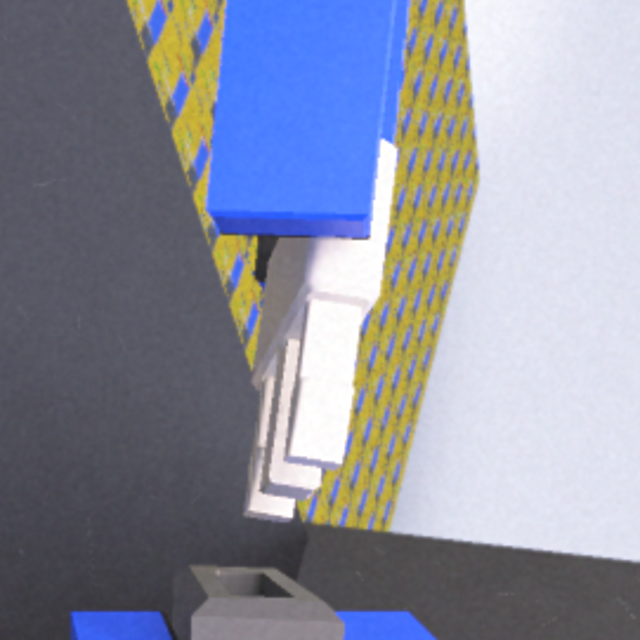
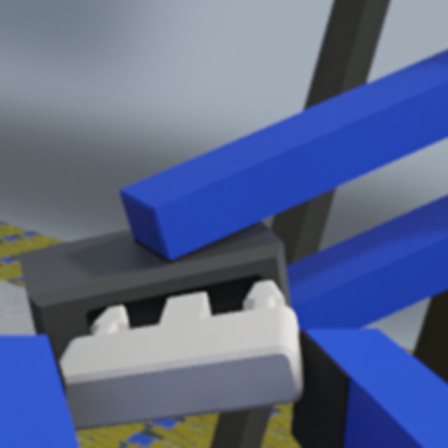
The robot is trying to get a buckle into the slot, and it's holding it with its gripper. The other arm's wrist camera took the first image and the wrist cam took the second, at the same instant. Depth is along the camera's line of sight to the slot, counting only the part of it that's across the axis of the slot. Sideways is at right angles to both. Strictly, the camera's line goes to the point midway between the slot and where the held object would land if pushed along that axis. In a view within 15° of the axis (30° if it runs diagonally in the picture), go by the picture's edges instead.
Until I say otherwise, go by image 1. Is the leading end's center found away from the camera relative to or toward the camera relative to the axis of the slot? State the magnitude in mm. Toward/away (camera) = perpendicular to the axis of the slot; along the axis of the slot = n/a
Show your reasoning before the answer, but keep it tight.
Image 1: leading end at (288, 491), slot at (248, 583)
Image 2: leading end at (190, 310), slot at (176, 309)
Let g be the gap along the axis, d the offset away from image 1's camera, and s the offset to the right in image 1
s ≈ 4.9 mm
In image 1 it looks 13.2 mm out along the axis: 1.0 g + 0.09 d = 13.2
In image 2 it looks 2.4 mm across the axis (right is positive): -0.9 d + 0.43 s = 2.4
Solving: g = 13.2 mm, d = -0.3 mm
Answer: toward, 0.3 mm
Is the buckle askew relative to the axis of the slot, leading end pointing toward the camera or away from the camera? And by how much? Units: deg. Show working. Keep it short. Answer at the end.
If it were straight, the buckle would be seen about 89° from end-on
It's seen about 106° from end-on
Its rear end leans 106 - 89 = 17° away from the camera, so its leading end points toward the camera
Answer: toward, 17°
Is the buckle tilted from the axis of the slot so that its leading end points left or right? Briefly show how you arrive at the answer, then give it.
Leading end at (288, 491)
30 mm back along its center line: (314, 296)
If it were straight, that would be at (298, 277)
The difference has a component of 18.7 px right
At about 7.21 px/mm, that's 18.7 / 7.21 = 2.6 mm
Its rear end leans asin(2.6 / 30) = 5° that way, so its leading end points left
Answer: left
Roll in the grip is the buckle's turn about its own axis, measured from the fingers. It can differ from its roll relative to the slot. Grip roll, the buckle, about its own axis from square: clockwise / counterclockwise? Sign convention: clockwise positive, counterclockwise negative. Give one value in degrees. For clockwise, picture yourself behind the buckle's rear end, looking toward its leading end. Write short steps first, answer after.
Across its leading end, its midline runs from (263, 487) to (312, 495)
Square in the fingers, that would run from (263, 489) to (313, 494)
So it's rolled about 14° counterclockwise
Answer: -14
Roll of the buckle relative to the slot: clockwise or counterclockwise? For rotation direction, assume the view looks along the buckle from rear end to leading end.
counterclockwise
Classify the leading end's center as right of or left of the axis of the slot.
right
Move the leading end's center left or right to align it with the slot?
left
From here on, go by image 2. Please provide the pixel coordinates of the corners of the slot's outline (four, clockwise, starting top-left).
(84, 310), (262, 272), (267, 308), (91, 345)
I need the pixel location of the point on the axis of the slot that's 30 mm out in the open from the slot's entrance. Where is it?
(209, 367)
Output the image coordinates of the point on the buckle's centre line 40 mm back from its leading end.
(171, 382)
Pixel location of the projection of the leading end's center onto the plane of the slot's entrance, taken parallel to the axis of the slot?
(176, 288)
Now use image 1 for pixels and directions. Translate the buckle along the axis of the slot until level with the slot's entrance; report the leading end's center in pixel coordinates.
(283, 585)
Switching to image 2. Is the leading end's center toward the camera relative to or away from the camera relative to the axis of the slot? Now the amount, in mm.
toward, 4.2 mm
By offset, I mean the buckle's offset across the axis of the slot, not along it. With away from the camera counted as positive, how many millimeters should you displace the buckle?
4.2 mm
